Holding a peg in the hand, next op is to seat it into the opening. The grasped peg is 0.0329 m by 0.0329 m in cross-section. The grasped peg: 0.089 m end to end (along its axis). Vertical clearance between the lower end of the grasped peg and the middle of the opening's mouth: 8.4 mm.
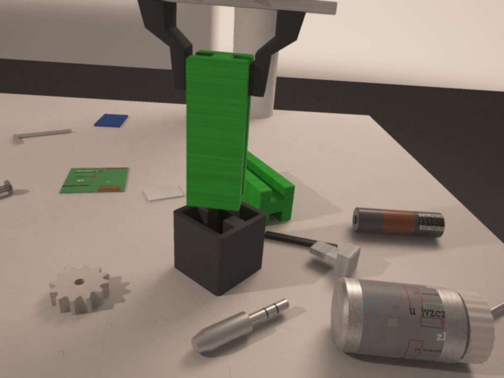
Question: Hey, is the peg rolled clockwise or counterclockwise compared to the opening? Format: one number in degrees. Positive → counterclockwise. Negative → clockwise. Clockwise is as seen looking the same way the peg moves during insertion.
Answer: 35

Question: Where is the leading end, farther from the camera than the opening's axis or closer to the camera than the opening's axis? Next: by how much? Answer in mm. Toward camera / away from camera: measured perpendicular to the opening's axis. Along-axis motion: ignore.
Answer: 5 mm farther

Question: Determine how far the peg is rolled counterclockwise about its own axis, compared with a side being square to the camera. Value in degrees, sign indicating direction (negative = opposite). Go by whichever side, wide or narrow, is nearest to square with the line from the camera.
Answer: -9

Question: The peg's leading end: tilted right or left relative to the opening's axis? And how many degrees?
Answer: 0°

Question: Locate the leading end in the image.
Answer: [217, 197]

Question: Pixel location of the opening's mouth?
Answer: [220, 212]

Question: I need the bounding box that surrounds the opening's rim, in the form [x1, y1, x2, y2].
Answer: [185, 195, 254, 232]

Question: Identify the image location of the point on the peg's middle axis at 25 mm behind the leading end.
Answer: [218, 161]

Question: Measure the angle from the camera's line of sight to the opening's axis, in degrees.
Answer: 60

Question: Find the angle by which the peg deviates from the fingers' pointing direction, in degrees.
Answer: 0

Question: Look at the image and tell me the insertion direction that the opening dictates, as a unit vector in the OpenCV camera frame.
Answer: [-0.07, 0.90, 0.44]

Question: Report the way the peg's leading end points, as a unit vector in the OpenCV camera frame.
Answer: [-0.07, 0.90, 0.44]

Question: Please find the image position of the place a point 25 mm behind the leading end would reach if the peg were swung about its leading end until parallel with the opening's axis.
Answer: [218, 161]

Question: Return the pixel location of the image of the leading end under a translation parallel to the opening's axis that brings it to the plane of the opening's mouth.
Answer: [216, 208]

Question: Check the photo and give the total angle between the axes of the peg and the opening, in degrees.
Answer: 0

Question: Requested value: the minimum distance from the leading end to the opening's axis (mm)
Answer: 6
